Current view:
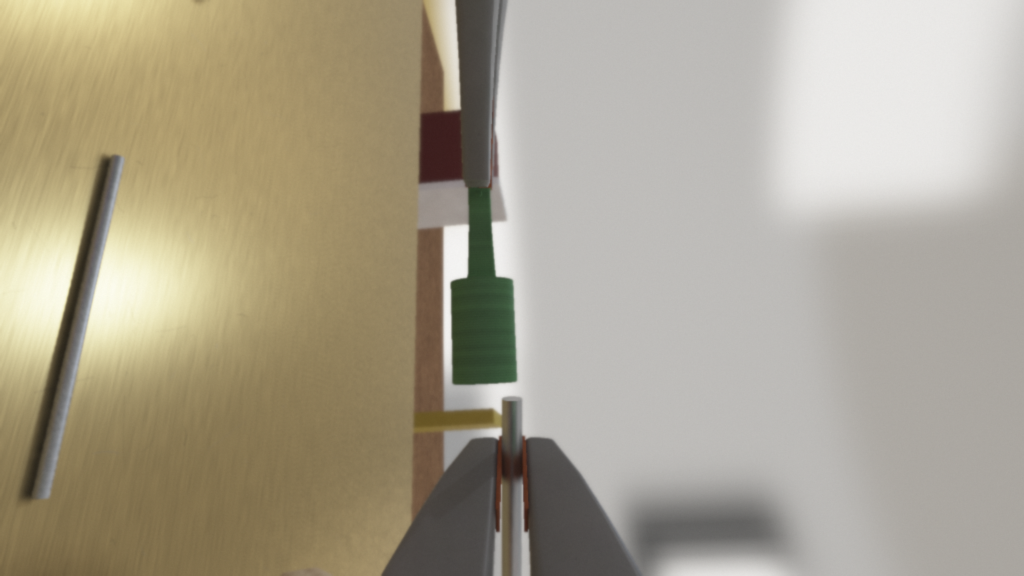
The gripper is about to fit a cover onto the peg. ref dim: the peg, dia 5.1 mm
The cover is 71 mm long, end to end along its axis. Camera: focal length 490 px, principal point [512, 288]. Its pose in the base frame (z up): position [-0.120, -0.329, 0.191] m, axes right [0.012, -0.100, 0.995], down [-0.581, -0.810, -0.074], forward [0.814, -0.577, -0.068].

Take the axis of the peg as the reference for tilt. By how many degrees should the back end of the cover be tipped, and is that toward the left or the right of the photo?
2°, toward the right.
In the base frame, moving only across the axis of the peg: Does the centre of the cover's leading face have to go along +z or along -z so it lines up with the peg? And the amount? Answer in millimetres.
+z, 7 mm
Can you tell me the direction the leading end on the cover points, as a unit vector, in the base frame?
[-0.70, -0.72, -0.02]
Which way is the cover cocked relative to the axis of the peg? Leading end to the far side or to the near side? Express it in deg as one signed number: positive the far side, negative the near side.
-10
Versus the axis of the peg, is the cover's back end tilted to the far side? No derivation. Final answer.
yes
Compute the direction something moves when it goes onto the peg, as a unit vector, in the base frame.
[-0.57, -0.82, -0.08]
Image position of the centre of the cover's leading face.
[484, 383]
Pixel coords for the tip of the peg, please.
[512, 398]
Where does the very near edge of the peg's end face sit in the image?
[512, 401]
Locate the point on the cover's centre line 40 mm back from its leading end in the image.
[480, 223]
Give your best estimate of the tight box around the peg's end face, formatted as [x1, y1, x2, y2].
[501, 396, 522, 401]
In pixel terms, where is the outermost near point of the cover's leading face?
[483, 384]
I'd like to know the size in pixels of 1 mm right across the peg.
4.1
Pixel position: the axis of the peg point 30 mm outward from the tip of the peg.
[512, 274]
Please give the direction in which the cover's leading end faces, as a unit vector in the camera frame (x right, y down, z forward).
[0.04, 0.99, -0.15]
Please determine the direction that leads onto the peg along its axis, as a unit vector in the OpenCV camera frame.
[0.00, 1.00, 0.02]
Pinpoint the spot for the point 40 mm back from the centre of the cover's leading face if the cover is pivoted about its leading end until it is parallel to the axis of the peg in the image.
[484, 217]
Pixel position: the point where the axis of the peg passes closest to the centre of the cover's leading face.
[512, 383]
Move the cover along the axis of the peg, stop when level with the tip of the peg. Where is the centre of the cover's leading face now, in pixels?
[484, 398]
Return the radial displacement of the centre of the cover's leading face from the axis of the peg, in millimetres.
7 mm
